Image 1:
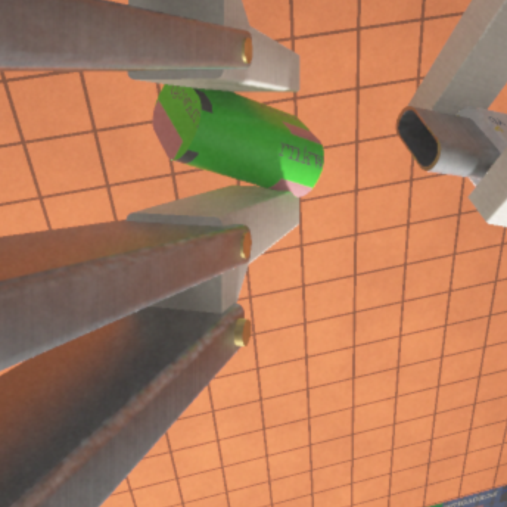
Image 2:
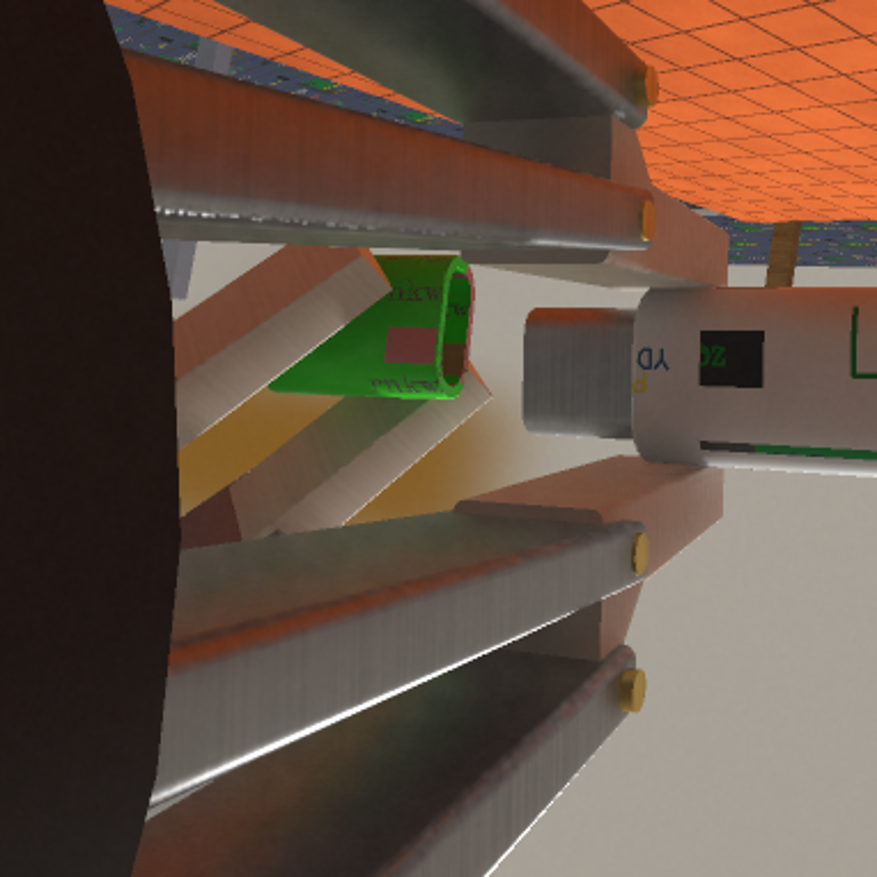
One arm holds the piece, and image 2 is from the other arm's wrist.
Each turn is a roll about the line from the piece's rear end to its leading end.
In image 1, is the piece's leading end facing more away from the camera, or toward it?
Away
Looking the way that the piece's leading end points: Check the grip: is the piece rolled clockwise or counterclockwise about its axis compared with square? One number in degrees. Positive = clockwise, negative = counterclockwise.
27
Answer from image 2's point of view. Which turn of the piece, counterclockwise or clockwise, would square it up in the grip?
Clockwise
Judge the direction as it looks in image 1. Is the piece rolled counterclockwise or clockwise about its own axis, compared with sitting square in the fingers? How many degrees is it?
Clockwise, 27 deg
